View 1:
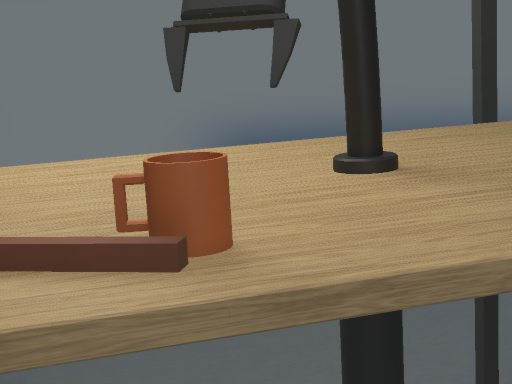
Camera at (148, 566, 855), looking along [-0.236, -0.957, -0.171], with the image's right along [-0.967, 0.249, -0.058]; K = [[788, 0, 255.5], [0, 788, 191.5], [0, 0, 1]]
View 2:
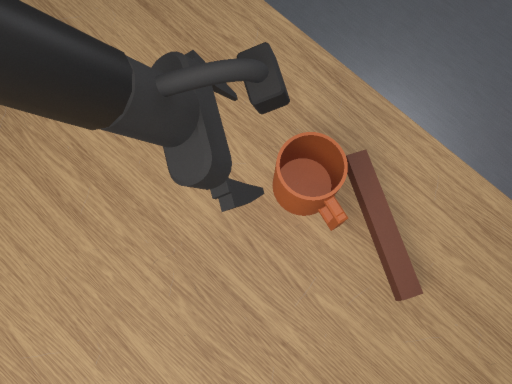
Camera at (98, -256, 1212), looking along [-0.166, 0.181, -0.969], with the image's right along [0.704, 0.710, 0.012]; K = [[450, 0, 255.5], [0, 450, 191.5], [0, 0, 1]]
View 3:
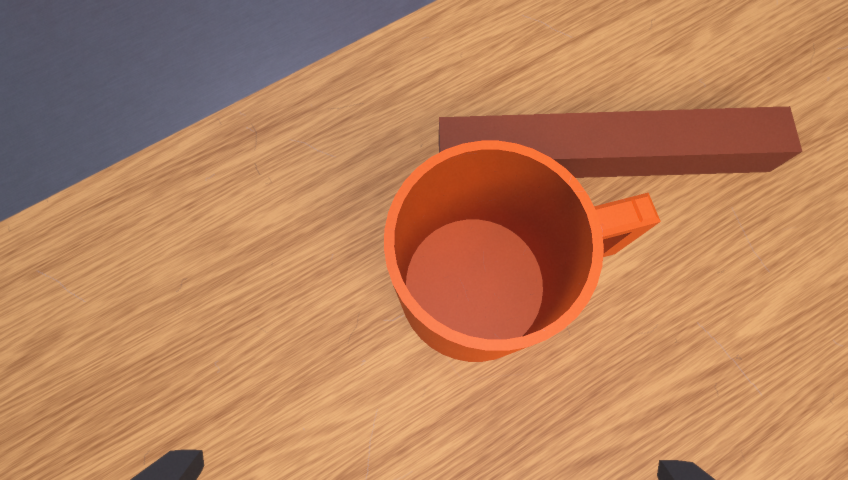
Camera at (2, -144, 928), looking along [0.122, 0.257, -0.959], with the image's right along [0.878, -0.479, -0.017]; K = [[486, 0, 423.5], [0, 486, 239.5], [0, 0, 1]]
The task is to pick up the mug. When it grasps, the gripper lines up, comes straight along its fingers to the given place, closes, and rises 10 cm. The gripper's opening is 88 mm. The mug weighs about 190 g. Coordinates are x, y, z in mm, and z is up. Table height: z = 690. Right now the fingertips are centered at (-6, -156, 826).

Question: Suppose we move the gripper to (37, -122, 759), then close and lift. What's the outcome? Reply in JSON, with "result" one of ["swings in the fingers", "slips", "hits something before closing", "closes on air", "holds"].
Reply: {"result": "holds"}

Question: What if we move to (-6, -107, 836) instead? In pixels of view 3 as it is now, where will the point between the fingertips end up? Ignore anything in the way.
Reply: (309, 234)
